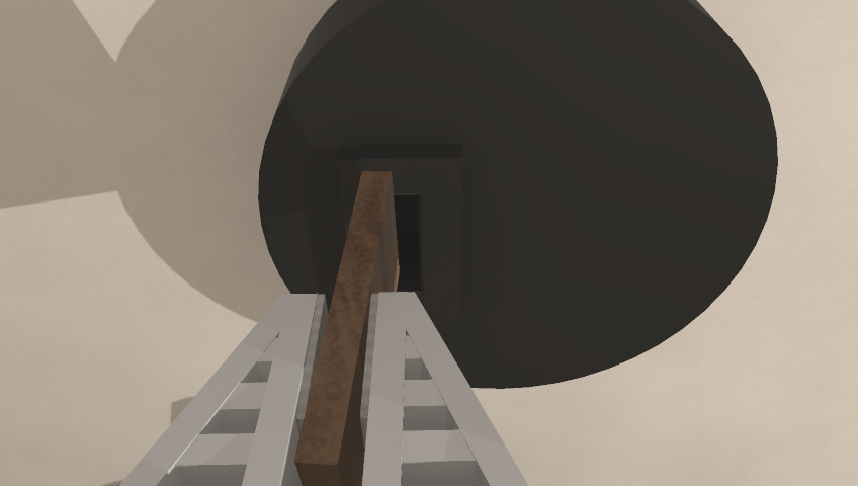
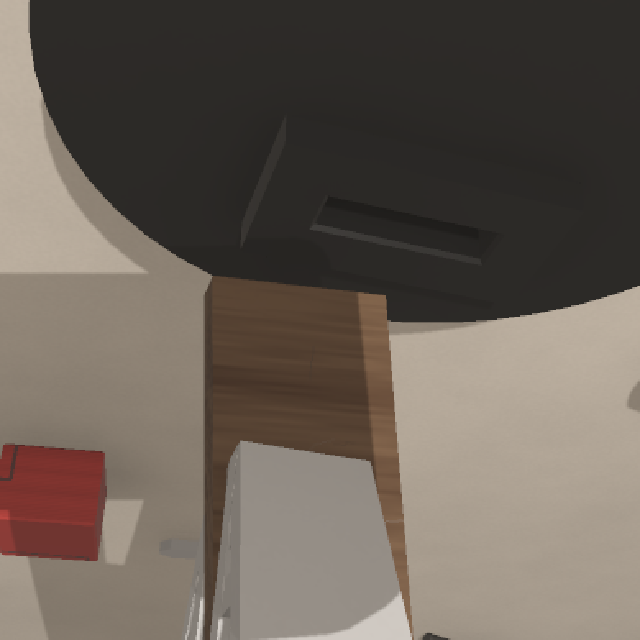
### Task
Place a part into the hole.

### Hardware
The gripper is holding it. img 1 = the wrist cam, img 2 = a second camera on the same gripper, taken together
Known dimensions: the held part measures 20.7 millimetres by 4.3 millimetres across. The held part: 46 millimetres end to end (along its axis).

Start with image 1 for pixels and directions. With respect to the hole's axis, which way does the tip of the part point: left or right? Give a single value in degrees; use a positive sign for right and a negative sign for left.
+4.1
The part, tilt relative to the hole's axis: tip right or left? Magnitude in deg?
Right, 4.1°
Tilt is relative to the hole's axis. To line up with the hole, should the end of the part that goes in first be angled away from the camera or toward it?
away
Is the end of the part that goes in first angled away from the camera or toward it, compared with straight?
toward
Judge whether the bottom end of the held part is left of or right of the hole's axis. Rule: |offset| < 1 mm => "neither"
Left
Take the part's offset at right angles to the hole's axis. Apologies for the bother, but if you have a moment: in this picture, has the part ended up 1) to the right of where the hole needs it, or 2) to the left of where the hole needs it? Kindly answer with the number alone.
2
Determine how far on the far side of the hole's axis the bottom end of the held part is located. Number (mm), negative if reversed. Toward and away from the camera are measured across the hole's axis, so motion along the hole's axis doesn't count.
-13
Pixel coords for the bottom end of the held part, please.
(382, 223)
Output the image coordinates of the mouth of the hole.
(404, 247)
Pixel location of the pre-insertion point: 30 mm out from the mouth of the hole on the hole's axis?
(399, 376)
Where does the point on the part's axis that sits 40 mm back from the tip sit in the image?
(338, 457)
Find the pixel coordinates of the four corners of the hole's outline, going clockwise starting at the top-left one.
(385, 196), (418, 196), (421, 292), (391, 292)
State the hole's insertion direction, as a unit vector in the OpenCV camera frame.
[0.00, -0.62, 0.79]
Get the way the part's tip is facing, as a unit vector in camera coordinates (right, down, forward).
[0.07, -0.69, 0.72]
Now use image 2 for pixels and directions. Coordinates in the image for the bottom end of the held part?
(295, 293)
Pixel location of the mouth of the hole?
(407, 231)
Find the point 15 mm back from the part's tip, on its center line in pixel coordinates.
(300, 411)
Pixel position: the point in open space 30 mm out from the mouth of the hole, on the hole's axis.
(413, 450)
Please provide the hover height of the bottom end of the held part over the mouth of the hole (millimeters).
10 mm
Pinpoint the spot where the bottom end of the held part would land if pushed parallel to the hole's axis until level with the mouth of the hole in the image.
(298, 223)
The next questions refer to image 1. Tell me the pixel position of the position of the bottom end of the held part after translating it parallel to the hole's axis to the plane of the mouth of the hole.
(385, 186)
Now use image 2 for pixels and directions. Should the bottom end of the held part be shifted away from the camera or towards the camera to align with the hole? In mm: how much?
Away, 2 mm
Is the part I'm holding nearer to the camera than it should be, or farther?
It's nearer than it should be.
